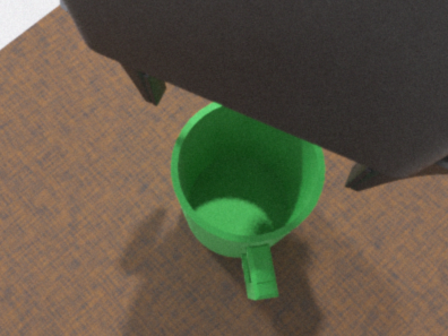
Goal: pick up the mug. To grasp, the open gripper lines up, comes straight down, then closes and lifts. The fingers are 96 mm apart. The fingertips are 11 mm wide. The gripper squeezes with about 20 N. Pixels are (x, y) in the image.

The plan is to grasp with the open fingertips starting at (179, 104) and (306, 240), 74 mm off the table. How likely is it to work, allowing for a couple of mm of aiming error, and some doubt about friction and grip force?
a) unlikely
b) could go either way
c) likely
b
